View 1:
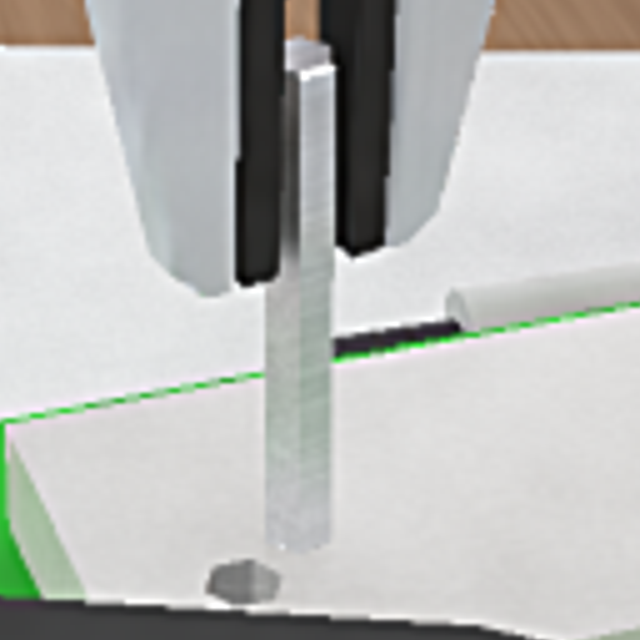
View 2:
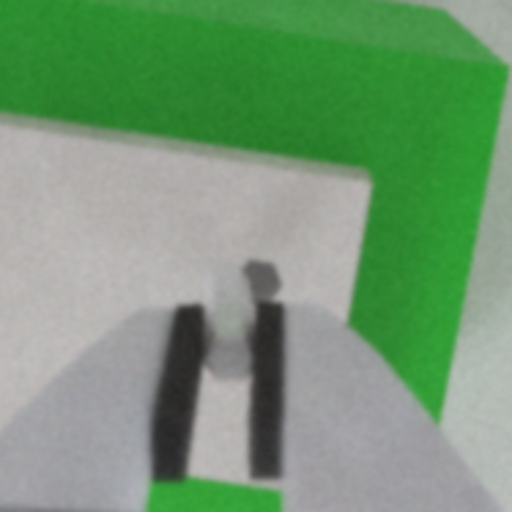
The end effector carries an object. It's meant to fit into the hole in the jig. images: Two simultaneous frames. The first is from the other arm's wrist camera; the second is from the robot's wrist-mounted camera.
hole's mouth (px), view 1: (244, 583)
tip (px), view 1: (298, 534)
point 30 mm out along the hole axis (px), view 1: (246, 126)
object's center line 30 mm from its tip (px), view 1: (298, 74)
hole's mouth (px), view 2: (258, 282)
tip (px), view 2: (225, 280)
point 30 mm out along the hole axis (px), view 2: (260, 361)
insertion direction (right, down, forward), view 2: [0.03, -0.27, 0.96]
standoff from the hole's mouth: 3.0 mm
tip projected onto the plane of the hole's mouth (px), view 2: (225, 274)
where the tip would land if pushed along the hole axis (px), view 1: (298, 576)

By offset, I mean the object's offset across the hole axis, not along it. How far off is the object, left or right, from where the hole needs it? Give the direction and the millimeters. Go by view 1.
3.1 mm right

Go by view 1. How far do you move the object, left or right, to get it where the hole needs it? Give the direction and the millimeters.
3.1 mm left

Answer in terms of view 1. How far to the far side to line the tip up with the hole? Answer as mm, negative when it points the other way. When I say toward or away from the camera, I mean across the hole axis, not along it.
-0.8

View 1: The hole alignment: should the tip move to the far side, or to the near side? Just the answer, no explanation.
near side

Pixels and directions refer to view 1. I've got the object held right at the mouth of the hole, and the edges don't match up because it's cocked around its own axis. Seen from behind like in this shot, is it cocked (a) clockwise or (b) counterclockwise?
b

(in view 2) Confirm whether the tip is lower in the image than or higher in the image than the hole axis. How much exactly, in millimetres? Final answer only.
higher, 0.8 mm

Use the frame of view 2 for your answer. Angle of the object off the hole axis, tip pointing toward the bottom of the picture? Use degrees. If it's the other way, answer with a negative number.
+1
